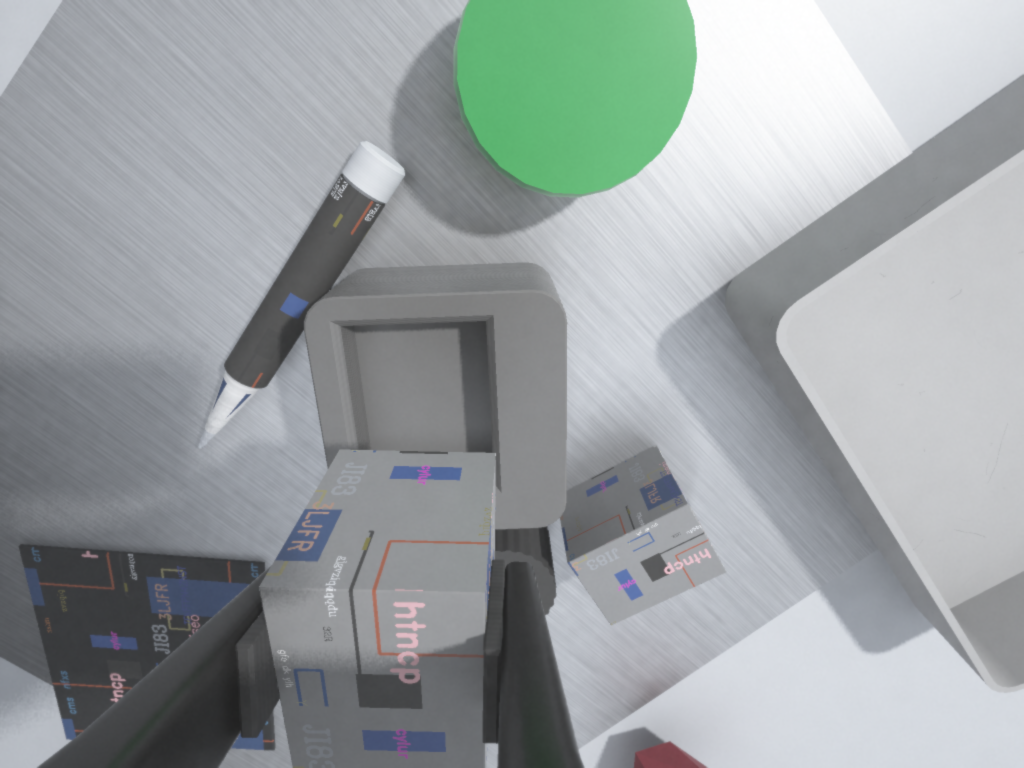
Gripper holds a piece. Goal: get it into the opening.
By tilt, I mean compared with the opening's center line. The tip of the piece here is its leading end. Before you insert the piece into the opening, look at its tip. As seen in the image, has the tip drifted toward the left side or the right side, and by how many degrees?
The right side, 1.7 degrees
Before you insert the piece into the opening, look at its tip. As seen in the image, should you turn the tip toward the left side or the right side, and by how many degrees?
The left side, 1.7 degrees
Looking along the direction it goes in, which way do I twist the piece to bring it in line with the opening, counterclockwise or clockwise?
Twist it 2.9° counterclockwise.
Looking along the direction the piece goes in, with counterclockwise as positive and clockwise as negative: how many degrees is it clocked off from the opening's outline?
-2.9°
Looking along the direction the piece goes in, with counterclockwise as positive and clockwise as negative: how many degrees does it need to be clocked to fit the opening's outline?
2.9°
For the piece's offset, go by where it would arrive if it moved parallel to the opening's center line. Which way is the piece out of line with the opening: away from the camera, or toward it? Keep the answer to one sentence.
It is out of line away from the camera.
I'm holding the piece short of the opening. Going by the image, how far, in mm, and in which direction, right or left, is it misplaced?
6.9 mm, right
